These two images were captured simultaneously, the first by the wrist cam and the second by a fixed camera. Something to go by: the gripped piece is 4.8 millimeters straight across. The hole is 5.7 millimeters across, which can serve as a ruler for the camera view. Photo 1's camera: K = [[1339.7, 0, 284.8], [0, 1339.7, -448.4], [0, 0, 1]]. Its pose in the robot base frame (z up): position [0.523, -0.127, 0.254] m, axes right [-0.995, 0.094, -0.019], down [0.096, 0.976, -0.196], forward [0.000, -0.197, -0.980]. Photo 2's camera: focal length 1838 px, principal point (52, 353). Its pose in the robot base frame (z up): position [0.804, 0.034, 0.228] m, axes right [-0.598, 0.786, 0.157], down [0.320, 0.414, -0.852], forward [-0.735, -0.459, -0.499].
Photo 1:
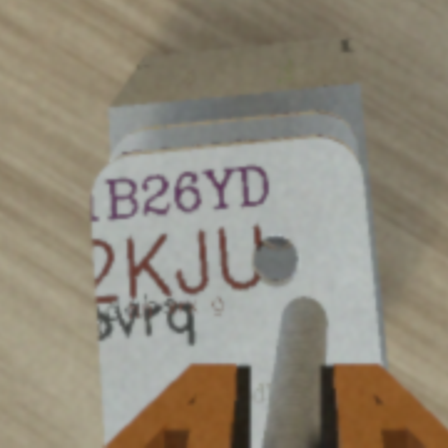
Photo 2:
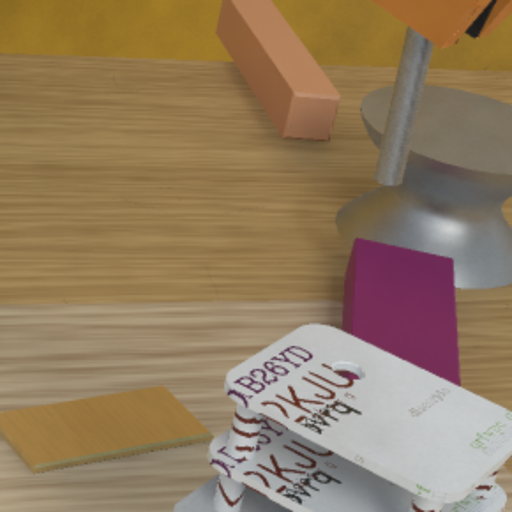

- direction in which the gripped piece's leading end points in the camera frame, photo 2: [-0.12, 0.86, 0.50]
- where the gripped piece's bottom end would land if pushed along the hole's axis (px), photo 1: (305, 221)
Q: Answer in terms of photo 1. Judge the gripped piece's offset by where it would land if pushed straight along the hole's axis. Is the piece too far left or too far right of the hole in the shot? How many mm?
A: Right, 3.6 mm
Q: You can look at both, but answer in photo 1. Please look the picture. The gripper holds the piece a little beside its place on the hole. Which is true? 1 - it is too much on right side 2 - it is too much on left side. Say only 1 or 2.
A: 1
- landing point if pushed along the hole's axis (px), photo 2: (339, 353)
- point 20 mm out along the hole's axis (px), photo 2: (376, 272)
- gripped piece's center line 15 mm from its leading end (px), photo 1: (299, 376)
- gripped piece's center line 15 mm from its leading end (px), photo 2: (406, 99)
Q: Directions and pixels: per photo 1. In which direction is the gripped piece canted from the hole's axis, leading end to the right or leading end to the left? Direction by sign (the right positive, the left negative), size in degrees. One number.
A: +2
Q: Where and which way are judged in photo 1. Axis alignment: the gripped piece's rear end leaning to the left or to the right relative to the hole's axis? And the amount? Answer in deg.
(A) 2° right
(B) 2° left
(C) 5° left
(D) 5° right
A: B
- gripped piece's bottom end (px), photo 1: (304, 321)
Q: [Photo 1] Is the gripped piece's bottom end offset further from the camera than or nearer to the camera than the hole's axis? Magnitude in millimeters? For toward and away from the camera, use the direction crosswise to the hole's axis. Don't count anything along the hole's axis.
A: nearer, 4.8 mm
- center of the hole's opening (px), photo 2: (348, 370)
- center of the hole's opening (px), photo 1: (275, 260)
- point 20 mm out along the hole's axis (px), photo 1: (271, 318)
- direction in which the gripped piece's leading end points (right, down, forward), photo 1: [0.05, 0.23, 0.97]
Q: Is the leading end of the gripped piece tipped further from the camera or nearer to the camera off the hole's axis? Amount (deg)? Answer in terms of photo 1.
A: further, 2°
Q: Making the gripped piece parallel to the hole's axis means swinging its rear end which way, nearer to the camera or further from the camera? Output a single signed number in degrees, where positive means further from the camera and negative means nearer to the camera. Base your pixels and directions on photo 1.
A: +2
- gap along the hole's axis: 34.7 mm
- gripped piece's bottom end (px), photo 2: (387, 180)
